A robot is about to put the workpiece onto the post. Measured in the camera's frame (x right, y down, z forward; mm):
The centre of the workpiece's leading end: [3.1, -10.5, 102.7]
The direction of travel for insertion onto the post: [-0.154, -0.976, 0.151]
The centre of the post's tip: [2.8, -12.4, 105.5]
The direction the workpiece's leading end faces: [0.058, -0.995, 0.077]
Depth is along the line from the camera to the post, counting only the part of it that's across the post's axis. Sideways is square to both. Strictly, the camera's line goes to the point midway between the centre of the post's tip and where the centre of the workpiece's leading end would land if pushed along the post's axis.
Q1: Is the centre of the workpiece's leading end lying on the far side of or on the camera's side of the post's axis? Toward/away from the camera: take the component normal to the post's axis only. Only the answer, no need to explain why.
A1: camera's side
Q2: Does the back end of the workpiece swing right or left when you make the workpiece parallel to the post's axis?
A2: right
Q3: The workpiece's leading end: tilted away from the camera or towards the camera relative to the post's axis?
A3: towards
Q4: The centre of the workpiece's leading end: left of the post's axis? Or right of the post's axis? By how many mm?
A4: right, 0.1 mm
